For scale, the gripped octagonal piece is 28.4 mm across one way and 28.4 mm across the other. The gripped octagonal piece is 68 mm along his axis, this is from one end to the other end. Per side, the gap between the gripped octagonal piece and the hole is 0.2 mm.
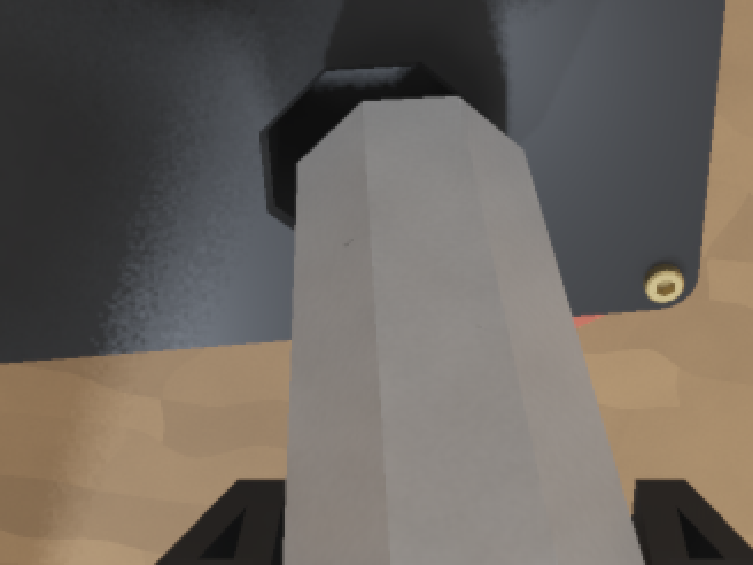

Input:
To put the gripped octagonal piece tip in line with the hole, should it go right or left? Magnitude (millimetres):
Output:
4 mm left
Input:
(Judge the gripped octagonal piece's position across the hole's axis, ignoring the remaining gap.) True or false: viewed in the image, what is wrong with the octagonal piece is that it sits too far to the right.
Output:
True
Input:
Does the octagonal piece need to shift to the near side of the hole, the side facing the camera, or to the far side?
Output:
far
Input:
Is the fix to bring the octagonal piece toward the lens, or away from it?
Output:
Away from the lens, 1 mm.
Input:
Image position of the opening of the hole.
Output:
(377, 165)
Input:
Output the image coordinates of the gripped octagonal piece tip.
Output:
(412, 195)
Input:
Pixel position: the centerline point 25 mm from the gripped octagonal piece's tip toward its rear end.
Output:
(428, 327)
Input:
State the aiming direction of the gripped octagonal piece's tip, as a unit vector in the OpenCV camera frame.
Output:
[-0.11, -0.43, 0.90]
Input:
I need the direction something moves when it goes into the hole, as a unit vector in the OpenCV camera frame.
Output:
[-0.11, -0.43, 0.90]
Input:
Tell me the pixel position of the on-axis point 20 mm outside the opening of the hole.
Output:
(384, 257)
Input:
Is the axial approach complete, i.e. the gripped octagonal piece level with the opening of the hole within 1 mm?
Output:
No
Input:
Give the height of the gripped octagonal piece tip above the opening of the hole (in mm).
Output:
9
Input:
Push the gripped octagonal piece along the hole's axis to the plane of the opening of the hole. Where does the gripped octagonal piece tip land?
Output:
(407, 155)
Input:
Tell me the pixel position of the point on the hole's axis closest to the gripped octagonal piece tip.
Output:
(380, 205)
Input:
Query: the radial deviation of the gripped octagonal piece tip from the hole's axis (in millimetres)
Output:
4
